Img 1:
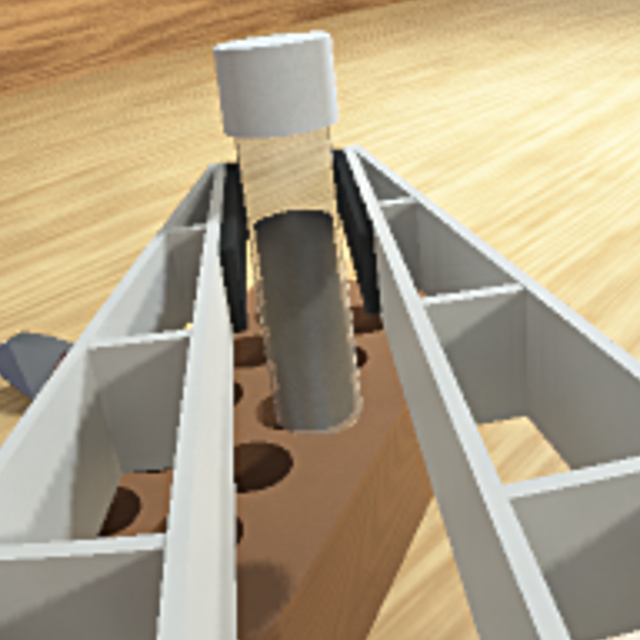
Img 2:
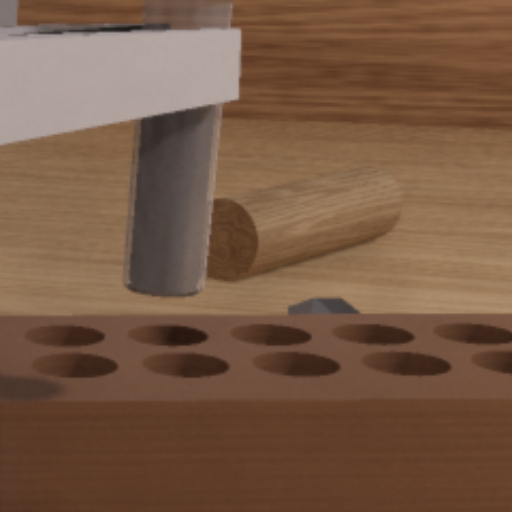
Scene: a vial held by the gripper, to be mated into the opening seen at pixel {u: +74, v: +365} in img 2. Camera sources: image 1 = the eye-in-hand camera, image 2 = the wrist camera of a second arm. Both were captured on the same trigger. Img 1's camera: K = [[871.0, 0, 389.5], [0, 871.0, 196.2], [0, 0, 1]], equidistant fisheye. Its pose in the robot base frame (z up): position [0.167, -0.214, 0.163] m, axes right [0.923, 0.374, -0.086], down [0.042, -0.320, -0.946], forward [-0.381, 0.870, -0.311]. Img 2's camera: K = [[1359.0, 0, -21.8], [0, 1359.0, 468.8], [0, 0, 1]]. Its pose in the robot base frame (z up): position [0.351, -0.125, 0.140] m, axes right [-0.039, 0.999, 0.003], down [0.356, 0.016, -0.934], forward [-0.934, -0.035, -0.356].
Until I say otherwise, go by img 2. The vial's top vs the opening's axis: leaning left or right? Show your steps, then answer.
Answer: Bottom at [162, 289]
30 mm back along its center line: [177, 125]
If it were straight, that would be at [171, 125]
The difference has a component of 6.1 px right
At about 5.6 px/mm, that's 6.1 / 5.6 = 1.1 mm
Its top leans asin(1.1 / 30) = 2° that way, so its bottom points left
=> right

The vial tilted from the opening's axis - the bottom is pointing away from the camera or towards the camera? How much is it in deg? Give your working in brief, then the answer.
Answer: If it were straight, the vial would be seen about 77° from end-on
It's seen about 78° from end-on
Its top leans 78 - 77 = 1° away from the camera, so its bottom points towards the camera
=> towards, 1°

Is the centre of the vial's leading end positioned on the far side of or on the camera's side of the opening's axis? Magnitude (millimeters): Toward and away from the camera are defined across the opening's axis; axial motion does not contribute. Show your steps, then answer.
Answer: Img 2: bottom at [162, 289], opening at [74, 365]
Img 1: bottom at [319, 417], opening at [196, 535]
Let g be the gap along the axis, d the offset away from img 2's camera, and s the offset to the right in img 2
s ≈ 16.8 mm
In img 2 it looks 14.6 mm out along the axis: 0.96 g + 0.28 d - 0.01 s = 14.6
In img 1 it looks 26.3 mm across the axis (right is positive): -0.7 d + 0.72 s = 26.3
Solving: g = 21.3 mm, d = -20.3 mm
=> camera's side, 20.3 mm
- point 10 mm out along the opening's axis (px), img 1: [185, 493]
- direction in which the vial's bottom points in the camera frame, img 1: [0.09, 0.96, 0.27]
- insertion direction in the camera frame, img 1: [0.09, 0.95, 0.31]
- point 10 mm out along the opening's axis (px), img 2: [75, 318]
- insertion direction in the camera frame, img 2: [0.00, 0.93, 0.36]
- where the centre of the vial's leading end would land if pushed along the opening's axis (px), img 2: [157, 398]
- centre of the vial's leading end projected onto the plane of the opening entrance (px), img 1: [334, 510]

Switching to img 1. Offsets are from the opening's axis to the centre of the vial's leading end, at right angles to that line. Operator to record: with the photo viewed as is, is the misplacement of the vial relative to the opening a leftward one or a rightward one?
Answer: Rightward

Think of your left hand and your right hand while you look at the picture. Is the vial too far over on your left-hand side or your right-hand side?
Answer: It's too far over on the right-hand side.
